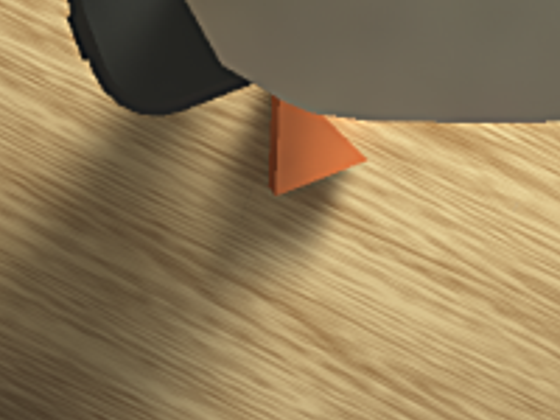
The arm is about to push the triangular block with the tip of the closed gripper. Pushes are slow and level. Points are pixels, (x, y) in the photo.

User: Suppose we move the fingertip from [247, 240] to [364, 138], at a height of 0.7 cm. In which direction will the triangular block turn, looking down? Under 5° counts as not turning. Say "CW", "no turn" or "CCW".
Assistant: CCW
